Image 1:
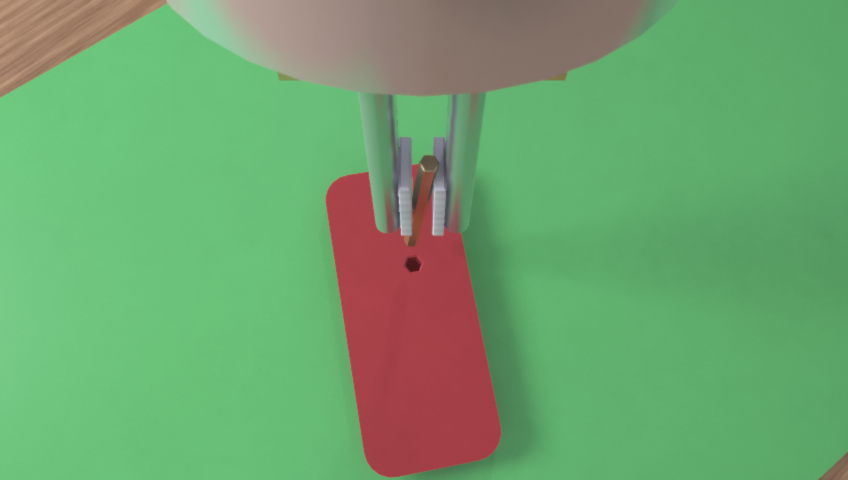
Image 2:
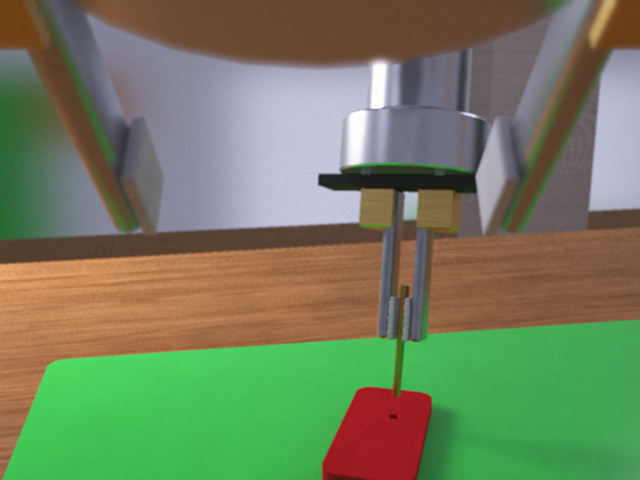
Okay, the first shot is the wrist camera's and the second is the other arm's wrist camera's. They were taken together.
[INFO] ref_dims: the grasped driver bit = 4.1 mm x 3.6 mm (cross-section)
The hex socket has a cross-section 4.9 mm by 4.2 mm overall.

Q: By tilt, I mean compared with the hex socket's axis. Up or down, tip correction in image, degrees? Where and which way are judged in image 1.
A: Up 3°
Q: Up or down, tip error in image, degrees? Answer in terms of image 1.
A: Down 3°
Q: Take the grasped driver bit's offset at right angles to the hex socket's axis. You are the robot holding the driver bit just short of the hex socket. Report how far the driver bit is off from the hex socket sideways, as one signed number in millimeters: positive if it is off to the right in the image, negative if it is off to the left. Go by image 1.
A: -1.0 mm
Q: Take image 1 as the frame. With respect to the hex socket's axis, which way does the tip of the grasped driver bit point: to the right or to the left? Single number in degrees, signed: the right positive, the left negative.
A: -2
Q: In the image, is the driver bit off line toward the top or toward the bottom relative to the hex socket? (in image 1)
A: Toward the top
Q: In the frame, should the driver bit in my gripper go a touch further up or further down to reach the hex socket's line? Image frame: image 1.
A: down
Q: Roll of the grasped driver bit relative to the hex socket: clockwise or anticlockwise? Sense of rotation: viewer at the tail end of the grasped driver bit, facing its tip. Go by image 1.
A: clockwise
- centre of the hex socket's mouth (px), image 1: (413, 264)
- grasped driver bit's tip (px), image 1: (411, 240)
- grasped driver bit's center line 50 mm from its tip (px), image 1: (427, 170)
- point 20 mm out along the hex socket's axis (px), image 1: (416, 248)
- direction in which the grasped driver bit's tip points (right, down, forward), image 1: [-0.08, 0.28, 0.95]
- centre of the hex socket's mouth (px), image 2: (394, 416)
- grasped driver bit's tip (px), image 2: (396, 395)
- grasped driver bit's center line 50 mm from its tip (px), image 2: (404, 292)
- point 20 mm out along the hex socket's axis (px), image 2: (395, 375)
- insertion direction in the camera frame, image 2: [-0.01, 0.98, 0.21]
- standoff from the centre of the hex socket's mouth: 8.0 mm
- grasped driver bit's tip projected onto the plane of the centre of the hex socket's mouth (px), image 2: (395, 411)
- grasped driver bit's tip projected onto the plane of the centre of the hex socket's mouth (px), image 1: (410, 247)
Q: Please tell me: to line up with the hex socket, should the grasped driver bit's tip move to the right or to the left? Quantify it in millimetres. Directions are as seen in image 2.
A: left, 0.6 mm
